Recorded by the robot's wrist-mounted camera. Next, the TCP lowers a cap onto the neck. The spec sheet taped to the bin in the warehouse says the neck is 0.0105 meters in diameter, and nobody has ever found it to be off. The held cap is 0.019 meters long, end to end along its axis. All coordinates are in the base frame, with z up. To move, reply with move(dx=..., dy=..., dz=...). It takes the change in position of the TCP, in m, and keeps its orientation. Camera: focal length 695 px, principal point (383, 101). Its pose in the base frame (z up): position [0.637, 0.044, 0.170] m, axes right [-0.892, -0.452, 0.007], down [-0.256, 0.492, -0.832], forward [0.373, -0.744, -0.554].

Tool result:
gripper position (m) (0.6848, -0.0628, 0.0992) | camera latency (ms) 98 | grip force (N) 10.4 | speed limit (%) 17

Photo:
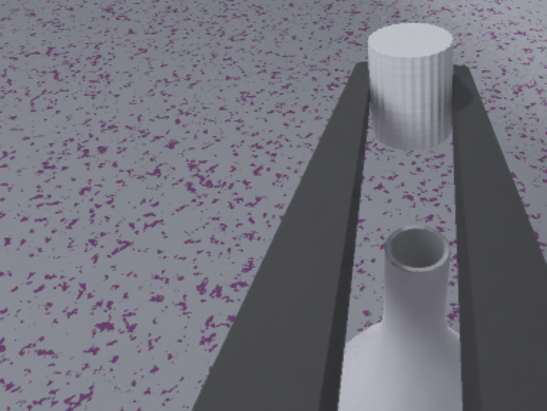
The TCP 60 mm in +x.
move(dx=0.0600, dy=0.0000, dz=0.0000)
